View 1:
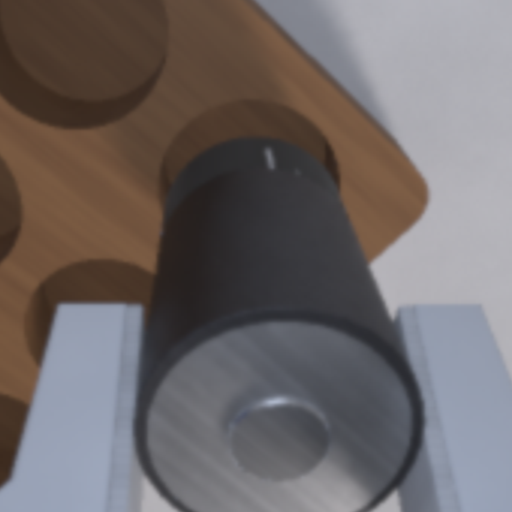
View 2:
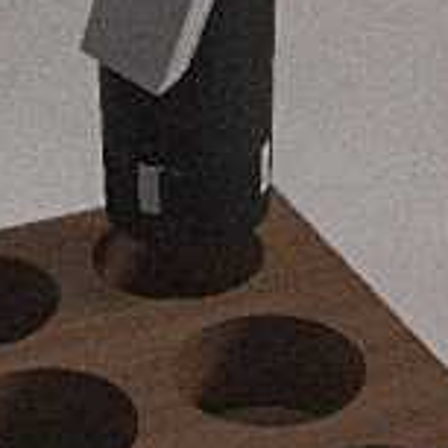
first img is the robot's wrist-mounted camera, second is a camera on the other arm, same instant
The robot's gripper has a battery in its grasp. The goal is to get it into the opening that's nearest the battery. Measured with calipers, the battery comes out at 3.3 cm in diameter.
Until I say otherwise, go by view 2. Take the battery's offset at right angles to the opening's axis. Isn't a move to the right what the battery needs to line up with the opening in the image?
No
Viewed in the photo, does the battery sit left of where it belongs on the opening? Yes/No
No
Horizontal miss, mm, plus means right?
2.0 mm
